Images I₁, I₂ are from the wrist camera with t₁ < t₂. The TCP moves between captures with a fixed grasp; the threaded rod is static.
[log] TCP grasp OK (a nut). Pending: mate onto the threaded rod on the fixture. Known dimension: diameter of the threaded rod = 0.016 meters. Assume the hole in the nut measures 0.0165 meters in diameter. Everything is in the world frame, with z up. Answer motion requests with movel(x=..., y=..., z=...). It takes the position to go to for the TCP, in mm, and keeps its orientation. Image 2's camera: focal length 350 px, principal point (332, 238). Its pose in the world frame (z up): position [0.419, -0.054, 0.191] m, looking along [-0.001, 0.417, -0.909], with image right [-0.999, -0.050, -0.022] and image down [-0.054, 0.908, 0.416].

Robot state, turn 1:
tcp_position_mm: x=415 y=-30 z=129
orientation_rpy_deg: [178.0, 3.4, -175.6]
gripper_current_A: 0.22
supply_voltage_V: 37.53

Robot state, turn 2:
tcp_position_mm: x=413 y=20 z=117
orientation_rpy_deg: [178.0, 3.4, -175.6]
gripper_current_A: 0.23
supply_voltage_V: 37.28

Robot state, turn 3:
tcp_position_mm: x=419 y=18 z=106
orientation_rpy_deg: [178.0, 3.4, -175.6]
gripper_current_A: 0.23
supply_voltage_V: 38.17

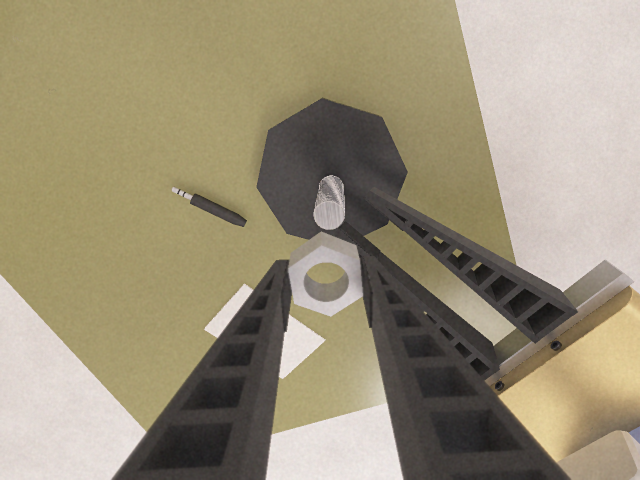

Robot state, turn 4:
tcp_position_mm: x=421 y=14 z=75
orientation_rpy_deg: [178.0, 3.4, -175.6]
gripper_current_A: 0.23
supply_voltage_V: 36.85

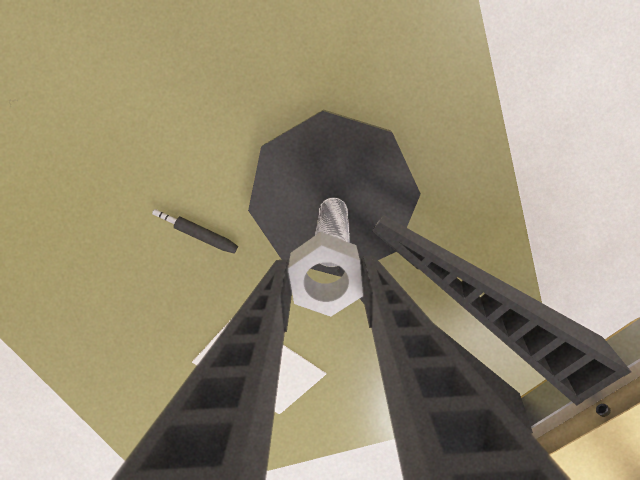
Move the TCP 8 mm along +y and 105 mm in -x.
movel(x=316, y=22, z=75)
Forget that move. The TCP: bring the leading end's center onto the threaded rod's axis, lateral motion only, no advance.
movel(x=419, y=13, z=75)
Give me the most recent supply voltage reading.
36.85 V
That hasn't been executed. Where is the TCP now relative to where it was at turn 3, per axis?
x=2 y=-4 z=-31
